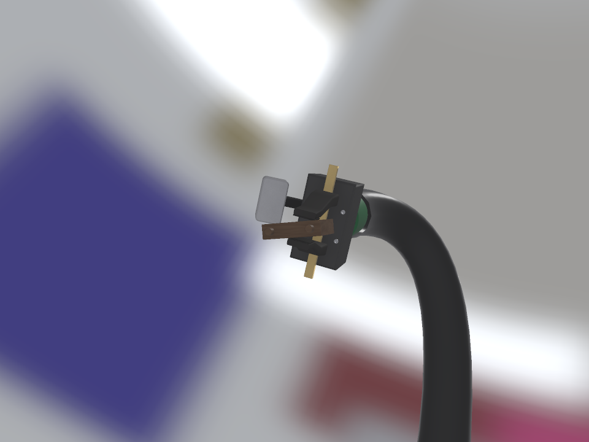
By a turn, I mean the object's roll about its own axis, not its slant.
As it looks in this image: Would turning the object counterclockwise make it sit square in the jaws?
No

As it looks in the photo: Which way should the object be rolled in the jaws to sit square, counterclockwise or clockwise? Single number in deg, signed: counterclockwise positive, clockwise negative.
-19

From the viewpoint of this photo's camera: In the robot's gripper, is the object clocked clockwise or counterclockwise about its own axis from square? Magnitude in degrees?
19 deg counterclockwise

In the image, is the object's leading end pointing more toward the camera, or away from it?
Toward
